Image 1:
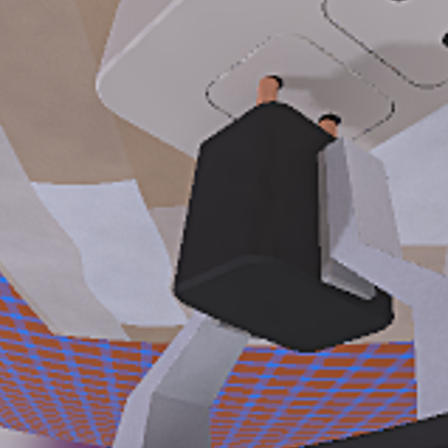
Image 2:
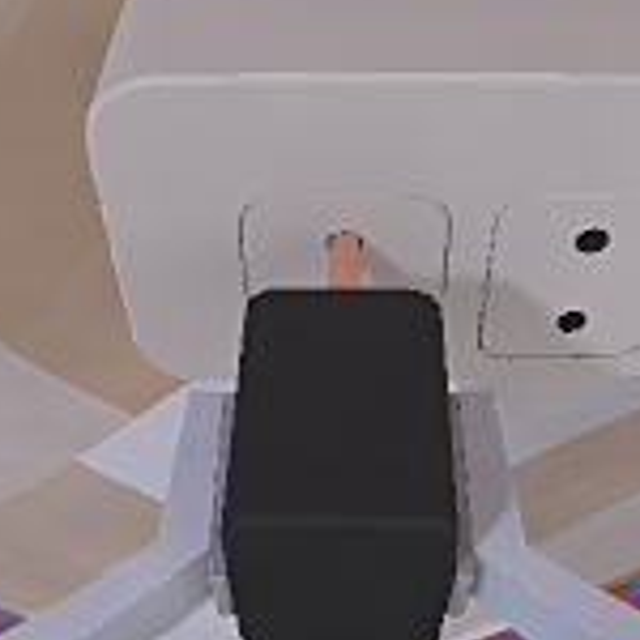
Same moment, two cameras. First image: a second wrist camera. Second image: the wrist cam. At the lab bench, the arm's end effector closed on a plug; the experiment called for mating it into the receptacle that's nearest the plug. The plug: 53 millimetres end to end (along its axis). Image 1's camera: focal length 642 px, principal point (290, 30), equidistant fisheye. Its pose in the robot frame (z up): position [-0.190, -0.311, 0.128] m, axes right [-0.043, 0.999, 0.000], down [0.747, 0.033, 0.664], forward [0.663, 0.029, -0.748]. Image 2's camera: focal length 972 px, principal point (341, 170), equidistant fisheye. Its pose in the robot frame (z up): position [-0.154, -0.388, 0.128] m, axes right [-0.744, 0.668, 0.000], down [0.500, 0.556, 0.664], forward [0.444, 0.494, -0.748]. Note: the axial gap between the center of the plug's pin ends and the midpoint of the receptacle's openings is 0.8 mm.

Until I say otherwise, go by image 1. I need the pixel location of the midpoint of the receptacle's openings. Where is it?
(301, 103)
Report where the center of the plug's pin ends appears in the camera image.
(298, 103)
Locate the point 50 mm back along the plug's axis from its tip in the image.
(286, 299)
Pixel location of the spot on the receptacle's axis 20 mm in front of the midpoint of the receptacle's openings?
(302, 172)
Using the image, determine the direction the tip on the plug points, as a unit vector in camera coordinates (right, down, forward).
[0.05, -0.64, 0.77]
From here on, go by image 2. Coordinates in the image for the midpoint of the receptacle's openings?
(345, 286)
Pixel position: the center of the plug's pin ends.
(344, 286)
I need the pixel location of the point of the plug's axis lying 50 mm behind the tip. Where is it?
(339, 578)
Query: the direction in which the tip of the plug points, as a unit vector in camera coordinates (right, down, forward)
[0.01, -0.62, 0.79]
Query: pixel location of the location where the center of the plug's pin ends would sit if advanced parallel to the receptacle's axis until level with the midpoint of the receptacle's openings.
(344, 282)
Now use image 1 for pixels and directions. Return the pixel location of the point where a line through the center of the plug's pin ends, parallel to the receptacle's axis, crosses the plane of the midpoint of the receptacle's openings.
(298, 101)
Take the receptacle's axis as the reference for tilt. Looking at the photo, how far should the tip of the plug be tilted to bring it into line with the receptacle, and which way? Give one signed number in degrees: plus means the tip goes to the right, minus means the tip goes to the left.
-3°
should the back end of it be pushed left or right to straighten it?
right
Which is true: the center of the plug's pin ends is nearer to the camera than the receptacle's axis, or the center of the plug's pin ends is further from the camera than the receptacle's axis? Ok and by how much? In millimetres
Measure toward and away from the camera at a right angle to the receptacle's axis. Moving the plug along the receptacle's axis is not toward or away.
nearer, 0.6 mm
